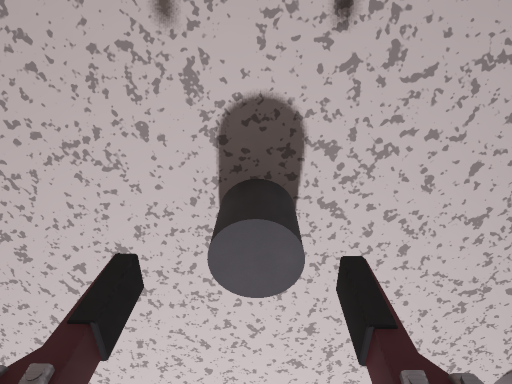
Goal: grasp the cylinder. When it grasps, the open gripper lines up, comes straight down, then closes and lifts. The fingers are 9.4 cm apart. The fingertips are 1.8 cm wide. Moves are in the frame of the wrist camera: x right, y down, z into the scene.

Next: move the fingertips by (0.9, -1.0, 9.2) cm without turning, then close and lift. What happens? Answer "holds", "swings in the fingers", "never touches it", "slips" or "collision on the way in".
holds

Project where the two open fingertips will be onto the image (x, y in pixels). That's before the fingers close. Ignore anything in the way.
(197, 228) and (317, 229)
